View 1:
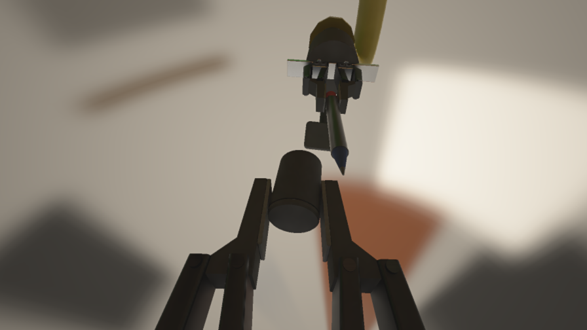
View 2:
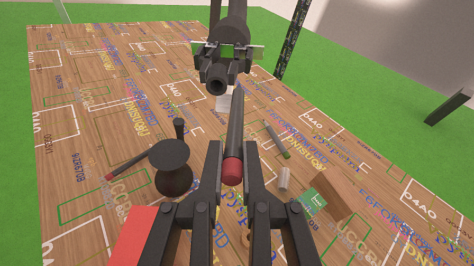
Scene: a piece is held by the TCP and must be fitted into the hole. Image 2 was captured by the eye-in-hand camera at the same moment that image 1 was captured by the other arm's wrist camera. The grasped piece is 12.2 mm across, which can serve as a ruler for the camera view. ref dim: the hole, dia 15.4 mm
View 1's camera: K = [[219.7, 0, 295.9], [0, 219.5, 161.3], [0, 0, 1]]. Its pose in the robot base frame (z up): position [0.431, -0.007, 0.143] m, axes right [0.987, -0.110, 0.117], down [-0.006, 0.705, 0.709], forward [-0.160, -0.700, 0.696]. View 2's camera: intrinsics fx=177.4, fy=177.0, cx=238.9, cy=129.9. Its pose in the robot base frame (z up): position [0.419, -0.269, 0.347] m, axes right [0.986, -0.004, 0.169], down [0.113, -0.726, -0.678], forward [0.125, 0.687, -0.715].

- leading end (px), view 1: (343, 174)
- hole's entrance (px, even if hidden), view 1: (300, 166)
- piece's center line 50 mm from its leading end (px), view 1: (336, 132)
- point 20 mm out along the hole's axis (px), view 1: (303, 145)
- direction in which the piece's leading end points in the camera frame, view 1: [-0.06, 0.61, -0.79]
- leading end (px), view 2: (239, 83)
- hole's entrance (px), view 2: (216, 86)
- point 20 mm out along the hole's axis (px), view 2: (214, 96)
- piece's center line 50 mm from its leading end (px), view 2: (237, 107)
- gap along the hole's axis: 2.4 mm
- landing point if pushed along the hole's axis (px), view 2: (239, 82)
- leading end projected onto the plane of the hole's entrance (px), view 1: (343, 177)
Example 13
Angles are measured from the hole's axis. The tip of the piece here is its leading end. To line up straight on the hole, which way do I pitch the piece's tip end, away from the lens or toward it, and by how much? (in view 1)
Away from the lens, 5°
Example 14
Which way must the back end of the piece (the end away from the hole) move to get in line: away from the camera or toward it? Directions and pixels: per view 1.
Toward it
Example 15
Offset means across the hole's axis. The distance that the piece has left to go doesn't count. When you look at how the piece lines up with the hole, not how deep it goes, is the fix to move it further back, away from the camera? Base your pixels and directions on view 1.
No
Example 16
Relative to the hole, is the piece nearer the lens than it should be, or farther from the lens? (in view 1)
Farther
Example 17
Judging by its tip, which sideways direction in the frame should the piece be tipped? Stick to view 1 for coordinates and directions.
Left
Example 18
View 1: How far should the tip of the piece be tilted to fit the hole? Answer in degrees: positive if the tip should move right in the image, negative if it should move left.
-3°
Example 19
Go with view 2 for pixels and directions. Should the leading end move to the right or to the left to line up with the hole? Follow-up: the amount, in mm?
left, 25.1 mm
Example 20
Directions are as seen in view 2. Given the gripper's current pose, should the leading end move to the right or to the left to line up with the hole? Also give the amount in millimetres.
left, 25.1 mm
